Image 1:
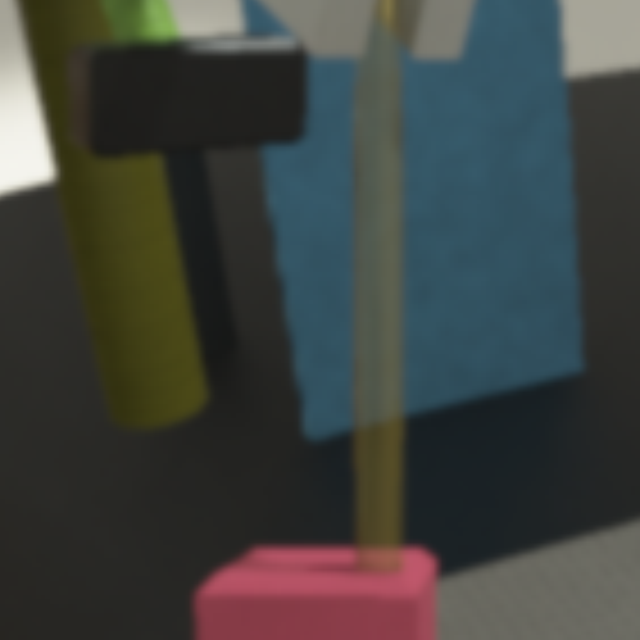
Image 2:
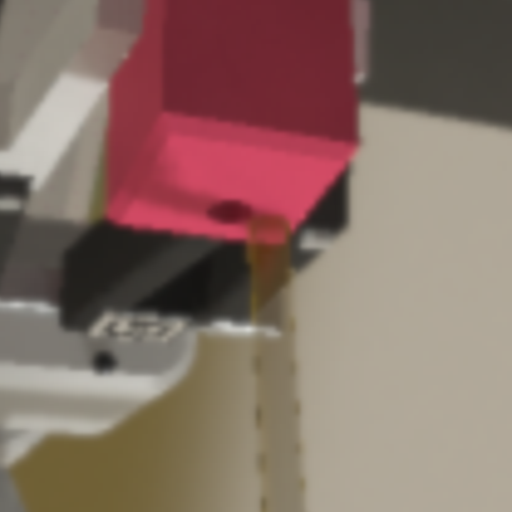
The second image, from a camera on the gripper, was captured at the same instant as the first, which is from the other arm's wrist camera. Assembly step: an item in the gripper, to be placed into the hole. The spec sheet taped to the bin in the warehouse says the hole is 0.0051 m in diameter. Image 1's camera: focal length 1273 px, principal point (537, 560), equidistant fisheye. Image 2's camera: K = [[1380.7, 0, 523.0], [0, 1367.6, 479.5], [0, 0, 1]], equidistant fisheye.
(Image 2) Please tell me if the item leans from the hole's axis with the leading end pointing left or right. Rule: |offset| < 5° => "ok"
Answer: ok
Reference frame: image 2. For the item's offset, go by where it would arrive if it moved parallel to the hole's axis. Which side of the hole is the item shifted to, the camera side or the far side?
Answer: The far side, 2.7 mm.
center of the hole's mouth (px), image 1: (332, 568)
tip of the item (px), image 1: (380, 568)
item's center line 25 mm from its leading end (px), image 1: (377, 307)
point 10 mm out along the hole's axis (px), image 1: (330, 466)
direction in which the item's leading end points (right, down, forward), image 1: [0.00, 0.99, 0.15]
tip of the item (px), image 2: (268, 224)
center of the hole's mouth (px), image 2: (230, 212)
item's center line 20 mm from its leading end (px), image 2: (277, 393)
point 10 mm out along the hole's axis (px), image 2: (232, 295)
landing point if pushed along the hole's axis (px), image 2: (268, 222)
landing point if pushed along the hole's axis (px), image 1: (380, 570)
